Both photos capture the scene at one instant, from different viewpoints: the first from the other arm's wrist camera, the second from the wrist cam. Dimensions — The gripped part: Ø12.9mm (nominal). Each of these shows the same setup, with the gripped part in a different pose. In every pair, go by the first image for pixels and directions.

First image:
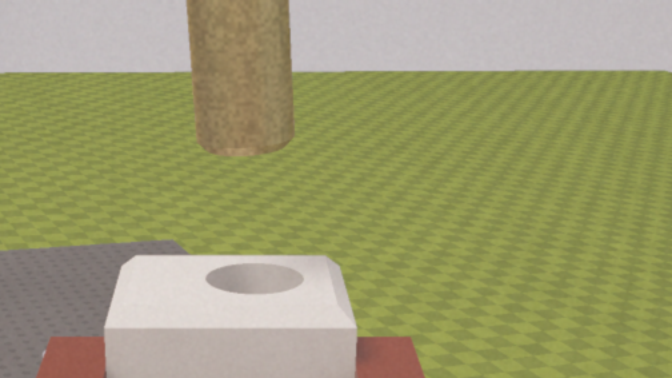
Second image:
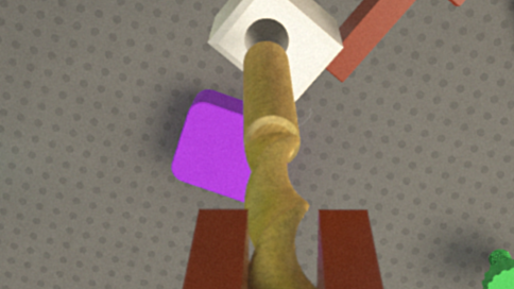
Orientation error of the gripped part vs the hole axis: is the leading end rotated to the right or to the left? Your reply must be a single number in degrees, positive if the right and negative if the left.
3.7
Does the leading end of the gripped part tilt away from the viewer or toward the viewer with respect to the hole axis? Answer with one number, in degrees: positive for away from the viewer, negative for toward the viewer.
-0.7
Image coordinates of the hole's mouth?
(254, 278)
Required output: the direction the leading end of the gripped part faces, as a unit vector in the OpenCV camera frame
[0.06, 0.93, 0.37]

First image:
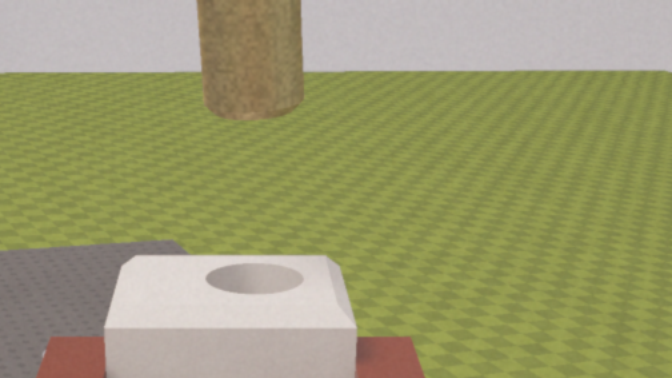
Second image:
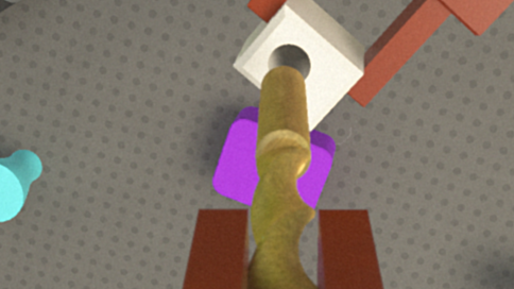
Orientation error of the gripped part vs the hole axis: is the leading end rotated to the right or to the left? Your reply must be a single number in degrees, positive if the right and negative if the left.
3.5
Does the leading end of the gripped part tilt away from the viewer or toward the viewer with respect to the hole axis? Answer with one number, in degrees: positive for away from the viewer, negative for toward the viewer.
3.3
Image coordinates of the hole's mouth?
(254, 278)
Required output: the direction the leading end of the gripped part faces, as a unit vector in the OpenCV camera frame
[0.06, 0.90, 0.44]

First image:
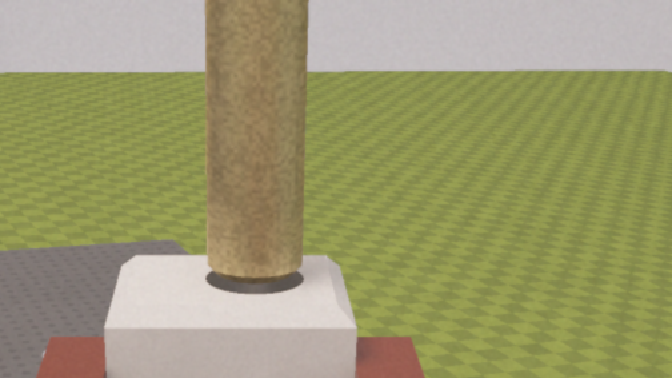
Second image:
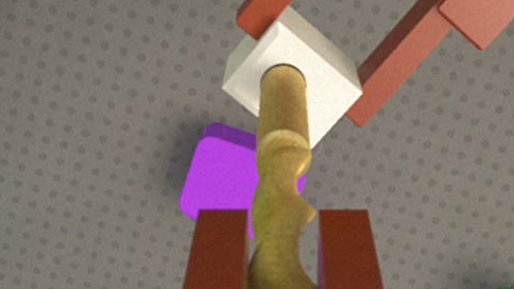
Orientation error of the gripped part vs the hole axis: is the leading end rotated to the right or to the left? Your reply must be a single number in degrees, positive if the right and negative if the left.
0.0
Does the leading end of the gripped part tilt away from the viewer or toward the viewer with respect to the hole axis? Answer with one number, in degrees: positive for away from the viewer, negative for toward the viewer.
0.0
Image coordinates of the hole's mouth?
(254, 278)
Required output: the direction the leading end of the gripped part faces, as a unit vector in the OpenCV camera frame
[0.00, 0.92, 0.39]

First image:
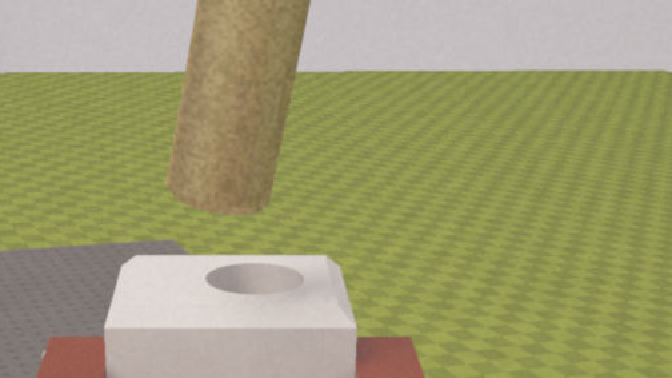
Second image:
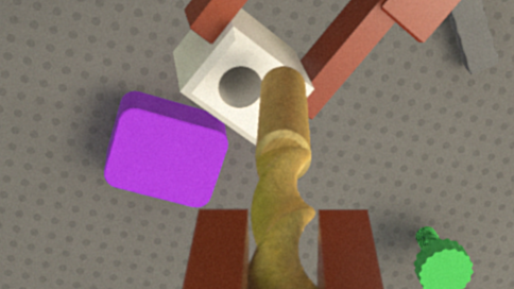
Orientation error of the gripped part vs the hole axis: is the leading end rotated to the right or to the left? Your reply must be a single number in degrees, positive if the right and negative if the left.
-10.8
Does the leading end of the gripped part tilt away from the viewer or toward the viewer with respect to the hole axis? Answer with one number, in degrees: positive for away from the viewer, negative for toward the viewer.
-1.8
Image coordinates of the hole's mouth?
(254, 278)
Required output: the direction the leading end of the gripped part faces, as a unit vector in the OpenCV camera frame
[-0.19, 0.92, 0.35]
